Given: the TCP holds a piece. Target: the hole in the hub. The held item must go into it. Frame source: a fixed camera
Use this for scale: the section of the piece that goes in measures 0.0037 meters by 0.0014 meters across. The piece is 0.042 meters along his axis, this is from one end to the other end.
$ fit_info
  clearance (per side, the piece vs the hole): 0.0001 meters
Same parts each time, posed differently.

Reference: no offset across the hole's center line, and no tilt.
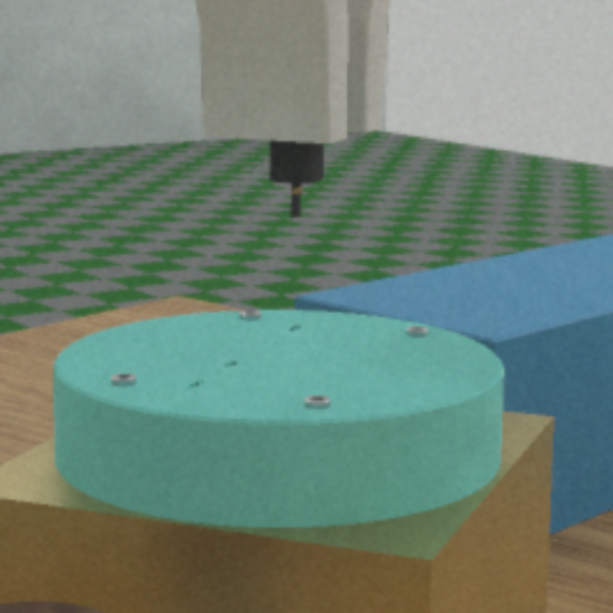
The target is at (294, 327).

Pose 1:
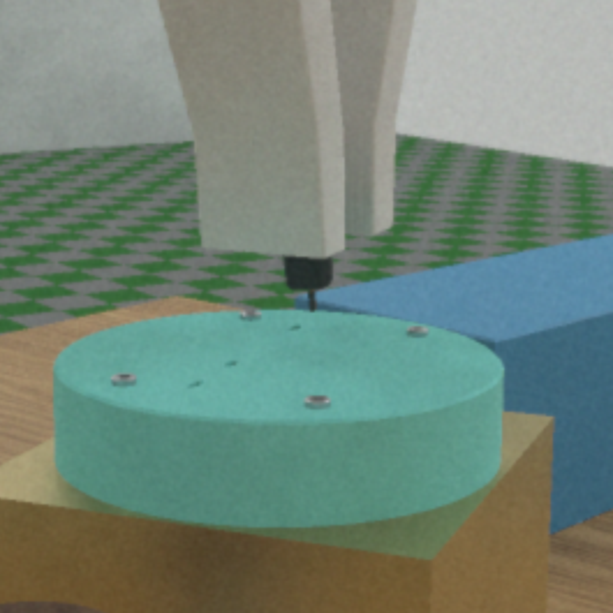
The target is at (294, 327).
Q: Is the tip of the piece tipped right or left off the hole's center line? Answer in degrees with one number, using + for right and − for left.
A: 6

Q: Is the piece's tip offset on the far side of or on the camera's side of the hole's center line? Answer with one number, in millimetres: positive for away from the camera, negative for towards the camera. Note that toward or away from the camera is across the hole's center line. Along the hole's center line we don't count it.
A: 1.9

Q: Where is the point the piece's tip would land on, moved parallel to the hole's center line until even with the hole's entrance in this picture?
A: (312, 325)

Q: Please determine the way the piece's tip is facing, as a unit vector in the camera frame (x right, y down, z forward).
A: [0.08, 0.88, 0.48]

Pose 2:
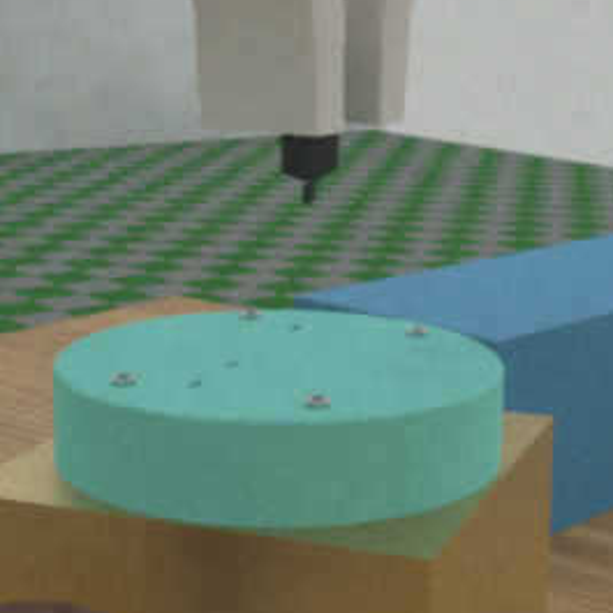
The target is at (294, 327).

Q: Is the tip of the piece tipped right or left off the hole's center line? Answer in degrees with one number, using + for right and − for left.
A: 0

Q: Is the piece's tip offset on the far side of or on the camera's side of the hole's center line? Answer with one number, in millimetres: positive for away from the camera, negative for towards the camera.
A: -0.8

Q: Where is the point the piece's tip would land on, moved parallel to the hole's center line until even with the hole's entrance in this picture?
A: (307, 328)

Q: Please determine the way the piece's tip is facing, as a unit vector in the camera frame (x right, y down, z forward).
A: [-0.03, 0.88, 0.47]

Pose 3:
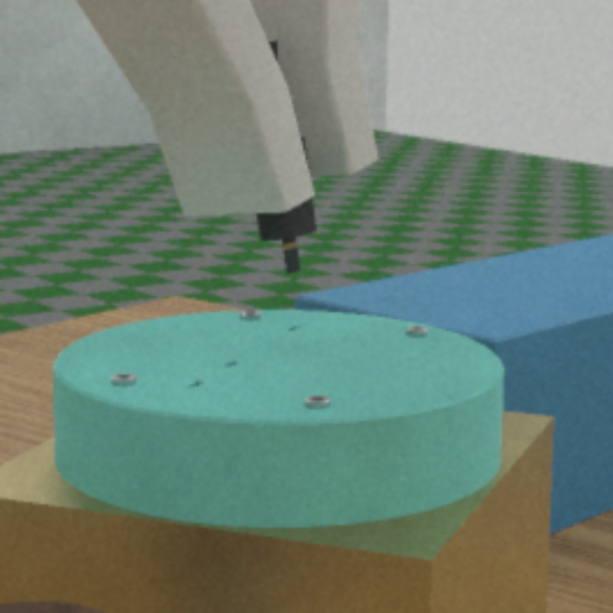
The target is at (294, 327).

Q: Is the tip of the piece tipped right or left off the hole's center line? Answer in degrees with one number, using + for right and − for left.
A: 9

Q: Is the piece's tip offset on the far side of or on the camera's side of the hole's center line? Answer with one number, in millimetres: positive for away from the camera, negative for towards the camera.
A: -1.9

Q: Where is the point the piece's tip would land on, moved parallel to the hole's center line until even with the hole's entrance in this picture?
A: (292, 330)

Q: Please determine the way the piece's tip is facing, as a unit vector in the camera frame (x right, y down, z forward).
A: [0.13, 0.99, 0.11]

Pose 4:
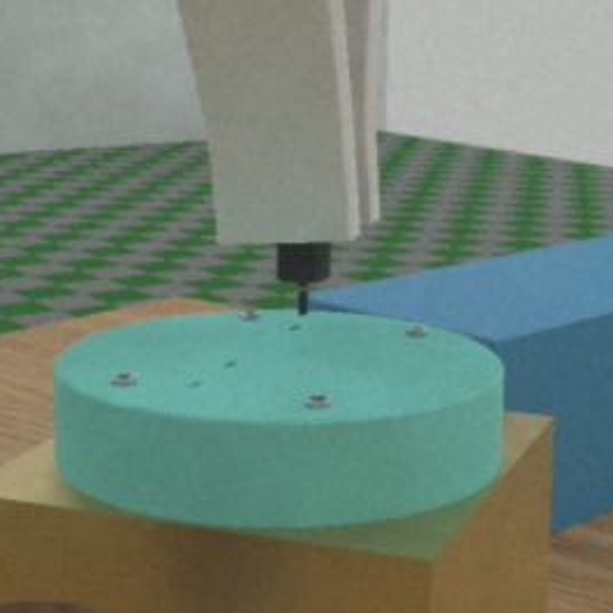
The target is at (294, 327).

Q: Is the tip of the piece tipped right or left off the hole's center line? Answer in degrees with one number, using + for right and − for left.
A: 0

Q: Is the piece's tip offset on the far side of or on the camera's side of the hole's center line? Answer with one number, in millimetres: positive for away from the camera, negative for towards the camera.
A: -1.2

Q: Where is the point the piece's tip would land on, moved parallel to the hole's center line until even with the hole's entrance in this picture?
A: (302, 329)

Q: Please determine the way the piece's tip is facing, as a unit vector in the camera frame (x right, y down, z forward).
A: [-0.02, 0.99, 0.15]

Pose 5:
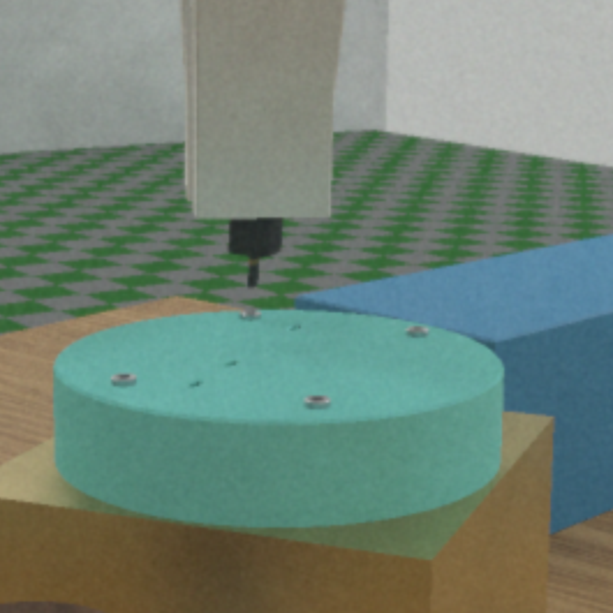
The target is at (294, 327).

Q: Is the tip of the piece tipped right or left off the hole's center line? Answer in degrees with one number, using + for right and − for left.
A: -3

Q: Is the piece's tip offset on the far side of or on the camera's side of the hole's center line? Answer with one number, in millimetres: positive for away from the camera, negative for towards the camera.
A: 7.2

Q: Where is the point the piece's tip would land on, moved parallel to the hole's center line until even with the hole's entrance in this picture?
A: (252, 318)

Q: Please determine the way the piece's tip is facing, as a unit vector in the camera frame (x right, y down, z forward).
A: [-0.07, 0.98, 0.18]

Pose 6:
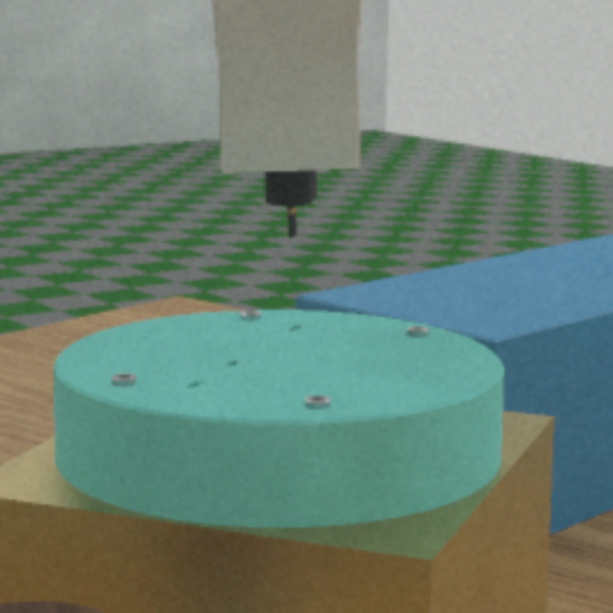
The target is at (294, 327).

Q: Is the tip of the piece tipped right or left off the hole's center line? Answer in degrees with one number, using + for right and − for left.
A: 2

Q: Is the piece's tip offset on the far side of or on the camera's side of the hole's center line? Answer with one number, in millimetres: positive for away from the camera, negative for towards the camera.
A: 1.8

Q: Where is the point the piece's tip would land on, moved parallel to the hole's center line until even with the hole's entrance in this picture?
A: (291, 325)

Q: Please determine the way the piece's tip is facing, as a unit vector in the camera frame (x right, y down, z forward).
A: [0.02, 0.97, 0.24]

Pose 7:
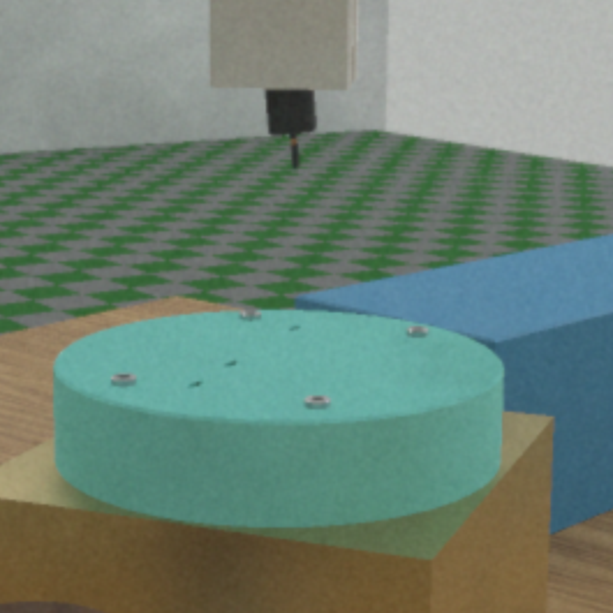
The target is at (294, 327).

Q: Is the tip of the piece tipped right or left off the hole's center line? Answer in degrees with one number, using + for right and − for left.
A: 6

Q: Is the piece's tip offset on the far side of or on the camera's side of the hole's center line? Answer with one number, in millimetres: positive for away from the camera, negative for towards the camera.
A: 0.0

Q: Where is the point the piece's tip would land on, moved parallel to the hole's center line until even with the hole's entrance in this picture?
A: (293, 327)

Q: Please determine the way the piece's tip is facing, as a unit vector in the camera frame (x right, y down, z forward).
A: [0.08, 0.98, 0.20]
